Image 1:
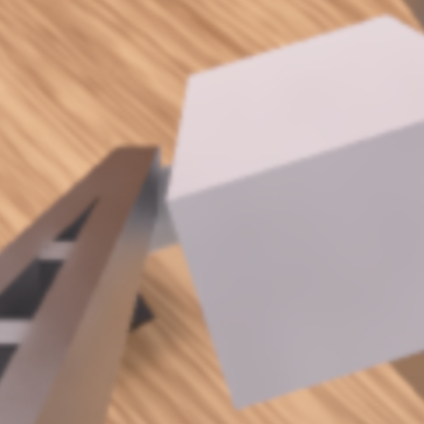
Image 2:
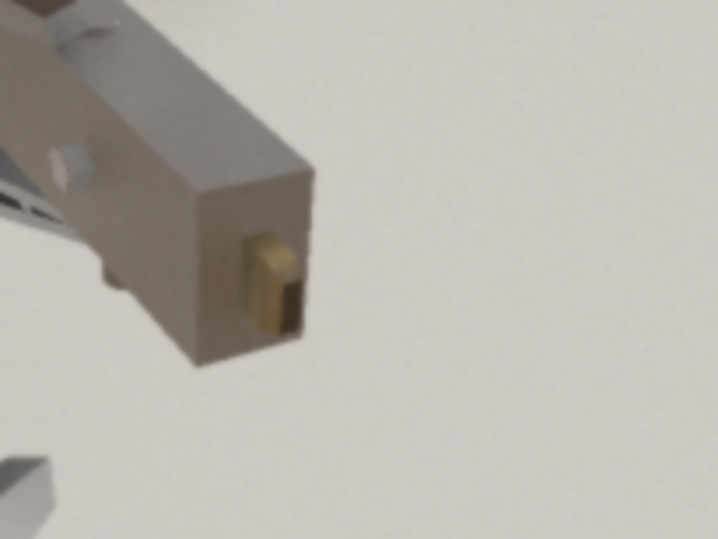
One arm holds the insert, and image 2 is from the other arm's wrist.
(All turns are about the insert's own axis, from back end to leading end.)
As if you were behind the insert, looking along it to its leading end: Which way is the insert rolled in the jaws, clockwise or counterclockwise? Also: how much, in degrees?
17° counterclockwise
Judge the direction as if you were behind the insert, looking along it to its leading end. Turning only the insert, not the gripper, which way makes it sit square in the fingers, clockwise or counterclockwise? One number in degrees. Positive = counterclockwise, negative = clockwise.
-17
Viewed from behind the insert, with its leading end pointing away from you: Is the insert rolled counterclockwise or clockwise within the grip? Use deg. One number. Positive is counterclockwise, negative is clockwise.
17
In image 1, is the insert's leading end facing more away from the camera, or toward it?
away
